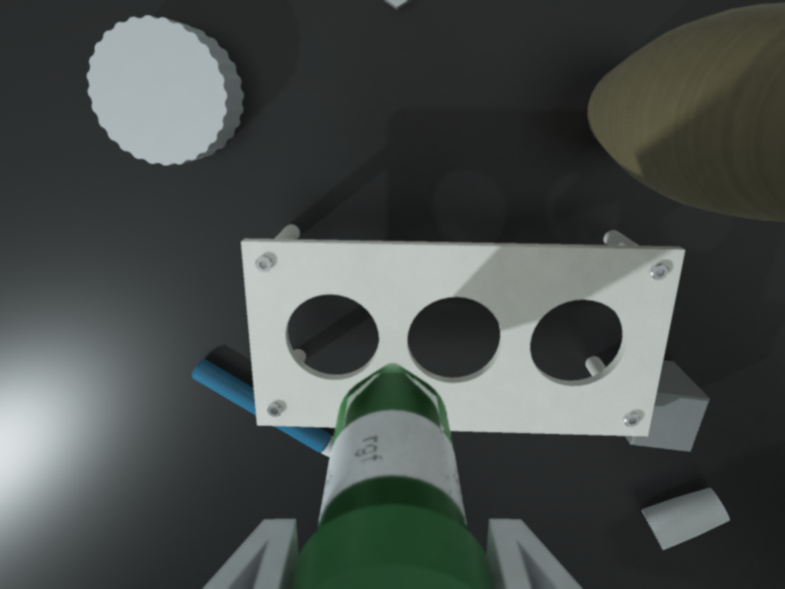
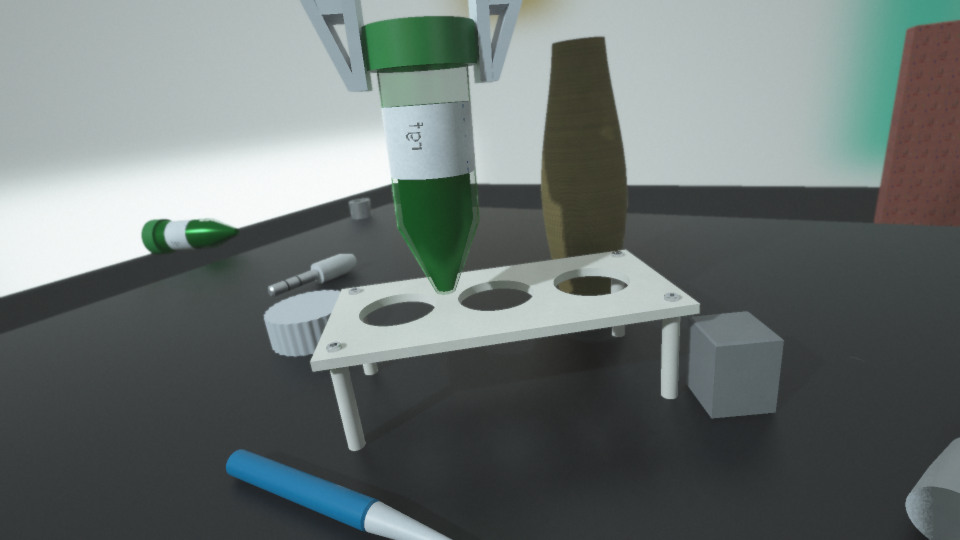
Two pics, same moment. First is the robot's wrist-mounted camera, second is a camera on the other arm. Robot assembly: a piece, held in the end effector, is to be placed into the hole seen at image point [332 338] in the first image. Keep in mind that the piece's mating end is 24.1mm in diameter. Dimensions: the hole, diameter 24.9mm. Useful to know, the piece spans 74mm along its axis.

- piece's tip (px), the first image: (392, 373)
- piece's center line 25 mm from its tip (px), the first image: (392, 429)
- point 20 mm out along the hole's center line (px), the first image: (320, 374)
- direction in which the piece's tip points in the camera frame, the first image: [0.00, -0.35, 0.94]
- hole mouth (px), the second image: (397, 308)
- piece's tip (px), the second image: (445, 290)
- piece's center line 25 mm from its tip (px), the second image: (437, 211)
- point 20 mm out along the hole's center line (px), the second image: (387, 250)
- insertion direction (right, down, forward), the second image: [0.11, 0.94, 0.33]
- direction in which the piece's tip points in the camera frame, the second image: [0.07, 0.94, 0.33]
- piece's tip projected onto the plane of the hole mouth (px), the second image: (448, 309)
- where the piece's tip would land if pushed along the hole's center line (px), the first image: (393, 361)
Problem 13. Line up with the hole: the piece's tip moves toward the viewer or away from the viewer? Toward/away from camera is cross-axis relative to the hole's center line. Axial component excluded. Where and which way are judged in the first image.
toward
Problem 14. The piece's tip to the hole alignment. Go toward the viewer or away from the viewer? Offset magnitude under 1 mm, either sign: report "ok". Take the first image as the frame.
toward
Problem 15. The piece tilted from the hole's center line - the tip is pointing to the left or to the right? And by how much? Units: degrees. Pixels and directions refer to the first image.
2° left
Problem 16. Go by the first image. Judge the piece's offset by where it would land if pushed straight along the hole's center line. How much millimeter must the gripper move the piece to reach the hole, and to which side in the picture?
17 mm to the left
